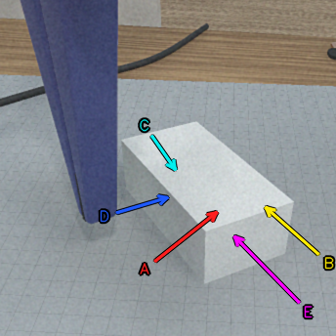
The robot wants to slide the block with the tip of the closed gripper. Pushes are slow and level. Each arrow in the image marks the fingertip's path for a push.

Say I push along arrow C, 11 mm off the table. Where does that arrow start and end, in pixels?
From [152, 136] to [174, 169]

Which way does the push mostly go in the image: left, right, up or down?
down

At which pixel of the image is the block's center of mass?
[199, 194]

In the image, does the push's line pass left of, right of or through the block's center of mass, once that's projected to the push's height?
Through it

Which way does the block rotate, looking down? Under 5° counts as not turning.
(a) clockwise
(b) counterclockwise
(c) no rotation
c
